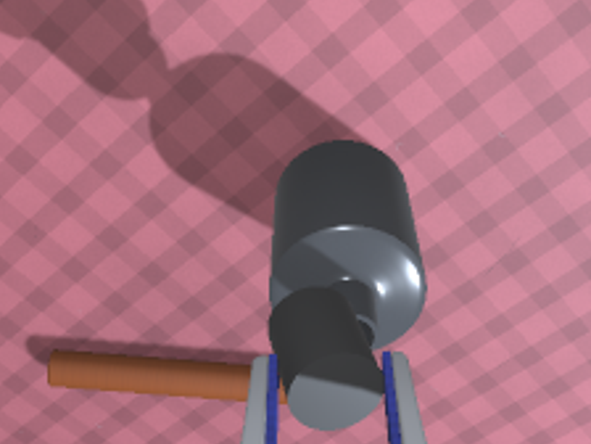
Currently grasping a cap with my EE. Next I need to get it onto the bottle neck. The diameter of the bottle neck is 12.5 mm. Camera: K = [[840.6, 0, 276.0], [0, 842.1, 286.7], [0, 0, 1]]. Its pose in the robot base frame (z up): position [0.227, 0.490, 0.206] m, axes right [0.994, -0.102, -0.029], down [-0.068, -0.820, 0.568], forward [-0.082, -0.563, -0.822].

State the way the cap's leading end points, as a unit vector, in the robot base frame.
[-0.21, 0.00, -0.98]

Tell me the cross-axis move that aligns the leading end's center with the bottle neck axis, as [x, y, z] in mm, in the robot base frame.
[8.2, -6.8, 0.0]

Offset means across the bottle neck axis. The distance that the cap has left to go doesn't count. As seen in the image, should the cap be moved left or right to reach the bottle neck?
Right

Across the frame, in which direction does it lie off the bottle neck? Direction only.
left

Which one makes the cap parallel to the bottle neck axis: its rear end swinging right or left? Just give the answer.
Left

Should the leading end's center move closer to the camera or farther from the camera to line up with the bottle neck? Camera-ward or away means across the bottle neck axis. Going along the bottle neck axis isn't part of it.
Farther

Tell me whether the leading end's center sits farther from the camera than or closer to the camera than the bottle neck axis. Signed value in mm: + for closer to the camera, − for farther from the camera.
6.5
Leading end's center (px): (310, 323)
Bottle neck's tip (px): (350, 337)
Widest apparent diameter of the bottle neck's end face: 57 px
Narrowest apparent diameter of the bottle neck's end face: 45 px
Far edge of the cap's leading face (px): (312, 357)
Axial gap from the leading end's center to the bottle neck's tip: 2.9 mm
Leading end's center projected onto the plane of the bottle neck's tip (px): (310, 315)
